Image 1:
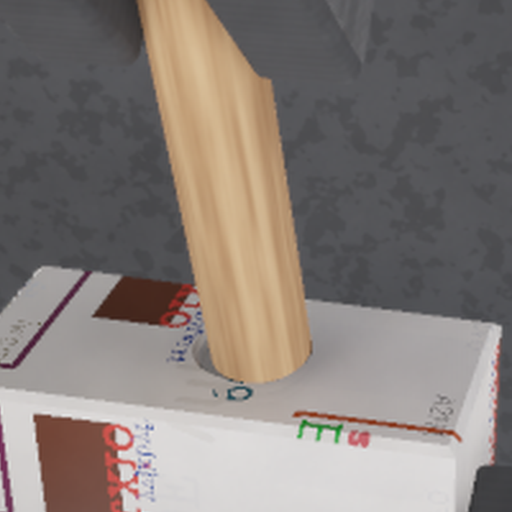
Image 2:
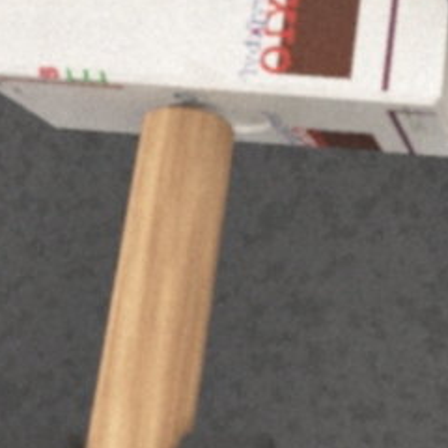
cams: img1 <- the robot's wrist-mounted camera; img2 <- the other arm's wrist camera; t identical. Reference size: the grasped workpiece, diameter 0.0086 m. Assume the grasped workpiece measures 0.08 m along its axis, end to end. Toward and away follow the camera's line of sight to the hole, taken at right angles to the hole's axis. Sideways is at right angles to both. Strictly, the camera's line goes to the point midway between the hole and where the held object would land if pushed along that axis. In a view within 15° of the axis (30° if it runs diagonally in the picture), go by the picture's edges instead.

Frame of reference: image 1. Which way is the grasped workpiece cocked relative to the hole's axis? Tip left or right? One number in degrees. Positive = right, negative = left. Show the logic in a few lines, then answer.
Tip at (262, 353)
30 mm back along its center line: (209, 61)
If it were straight, that would be at (249, 34)
The difference has a component of 40.7 px left
At about 13.43 px/mm, that's 40.7 / 13.43 = 3.0 mm
Its rear end leans asin(3.0 / 30) = 6° that way, so its tip points right
So: 6
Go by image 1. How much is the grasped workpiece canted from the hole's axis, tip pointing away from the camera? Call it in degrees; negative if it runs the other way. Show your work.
If it were straight, the grasped workpiece would be seen about 57° from end-on
It's seen about 49° from end-on
Its rear end leans 57 - 49 = 8° toward the camera, so its tip points away from the camera
So: 8
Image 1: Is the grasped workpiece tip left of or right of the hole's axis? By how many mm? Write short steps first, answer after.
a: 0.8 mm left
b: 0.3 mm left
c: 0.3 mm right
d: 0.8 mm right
Tip at (262, 353), hole at (252, 348)
Gap along the axis ≈ 1.4 mm
Pushed straight in, it lands at (263, 366)
Its miss has a component of 9.3 px right
Scale that way ≈ 11.63 px/mm
Offset = 9.3 / 11.63 = 0.8 mm
So: d
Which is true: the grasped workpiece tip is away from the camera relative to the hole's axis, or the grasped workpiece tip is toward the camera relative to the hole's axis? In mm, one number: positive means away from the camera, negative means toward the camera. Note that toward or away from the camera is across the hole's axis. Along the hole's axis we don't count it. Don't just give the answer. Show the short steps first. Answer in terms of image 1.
Image 1: tip at (262, 353), hole at (252, 348)
Image 2: tip at (190, 122), hole at (217, 118)
Let g be the gap along the axis, d the offset away from image 1's camera, and s the offset to the right in image 1
s ≈ 0.8 mm
In image 1 it looks -0.5 mm out along the axis: 0.84 g + 0.55 d = -0.5
In image 2 it looks -2.5 mm across the axis (right is positive): 0.59 d - 0.81 s = -2.5
Solving: g = 1.5 mm, d = -3.1 mm
So: -3.1
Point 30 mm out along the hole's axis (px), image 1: (239, 35)
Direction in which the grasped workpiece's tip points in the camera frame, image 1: [-0.03, 0.76, 0.65]
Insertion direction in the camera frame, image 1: [-0.10, 0.85, 0.52]
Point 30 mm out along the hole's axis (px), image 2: (174, 418)
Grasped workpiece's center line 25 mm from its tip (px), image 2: (151, 371)
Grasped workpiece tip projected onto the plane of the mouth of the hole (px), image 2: (192, 109)
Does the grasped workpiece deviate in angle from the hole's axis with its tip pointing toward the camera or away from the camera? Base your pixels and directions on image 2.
Away
